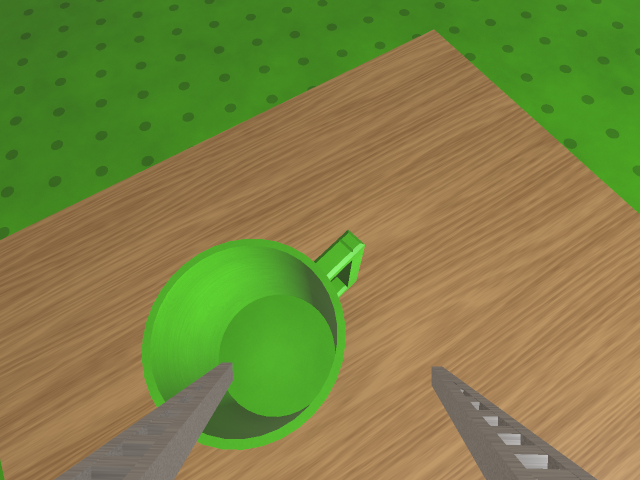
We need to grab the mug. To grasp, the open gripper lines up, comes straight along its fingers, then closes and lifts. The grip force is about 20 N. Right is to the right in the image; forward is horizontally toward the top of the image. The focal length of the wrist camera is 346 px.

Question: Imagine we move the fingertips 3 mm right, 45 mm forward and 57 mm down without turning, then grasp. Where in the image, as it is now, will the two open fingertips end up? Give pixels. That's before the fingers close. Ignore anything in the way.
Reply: (271, 292) and (401, 294)

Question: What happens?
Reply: It's held firmly, and lifts cleanly.
